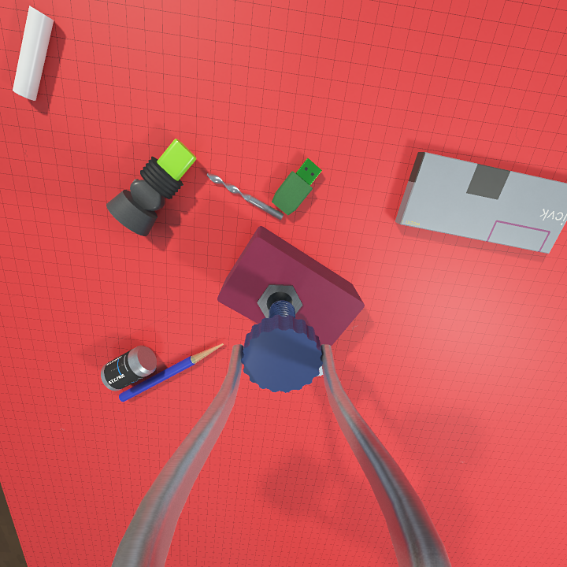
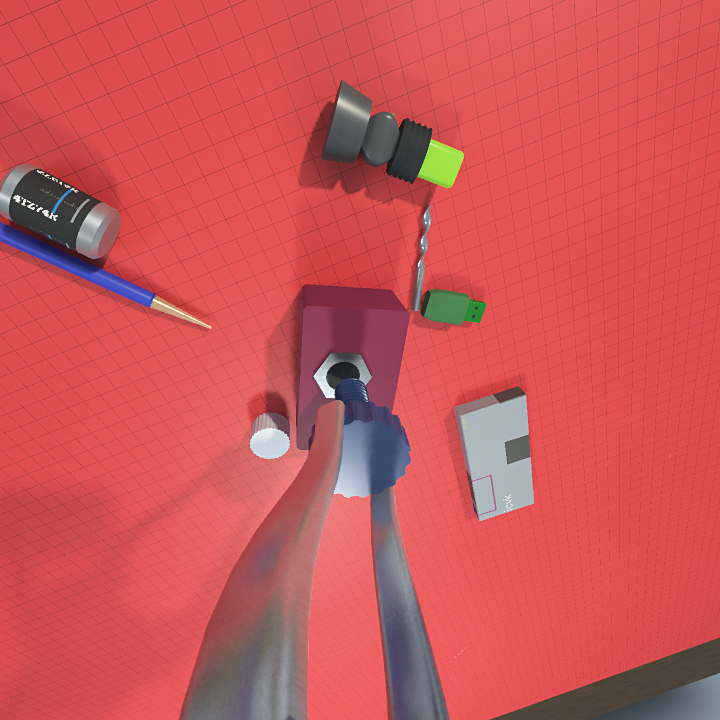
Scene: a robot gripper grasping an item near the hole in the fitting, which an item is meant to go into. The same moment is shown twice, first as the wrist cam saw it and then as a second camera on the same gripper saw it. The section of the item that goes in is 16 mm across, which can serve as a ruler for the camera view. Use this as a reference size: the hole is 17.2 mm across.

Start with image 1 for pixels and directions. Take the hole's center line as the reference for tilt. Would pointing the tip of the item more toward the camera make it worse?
Yes

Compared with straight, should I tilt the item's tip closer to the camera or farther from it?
Farther from the camera.

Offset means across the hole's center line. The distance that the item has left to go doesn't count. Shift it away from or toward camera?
Away

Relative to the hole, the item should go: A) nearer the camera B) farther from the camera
B

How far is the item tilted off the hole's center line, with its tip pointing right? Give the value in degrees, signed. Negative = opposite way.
+0.7

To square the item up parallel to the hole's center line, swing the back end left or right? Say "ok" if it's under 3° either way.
ok
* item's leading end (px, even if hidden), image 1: (282, 311)
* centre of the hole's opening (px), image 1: (279, 303)
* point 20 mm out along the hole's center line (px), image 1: (280, 318)
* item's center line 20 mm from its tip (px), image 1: (282, 329)
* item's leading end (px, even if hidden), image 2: (350, 391)
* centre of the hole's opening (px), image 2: (343, 376)
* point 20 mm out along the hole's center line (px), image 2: (348, 398)
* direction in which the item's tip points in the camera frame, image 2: [-0.10, -0.48, 0.87]
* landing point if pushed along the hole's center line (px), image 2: (347, 377)
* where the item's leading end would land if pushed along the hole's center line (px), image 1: (281, 301)
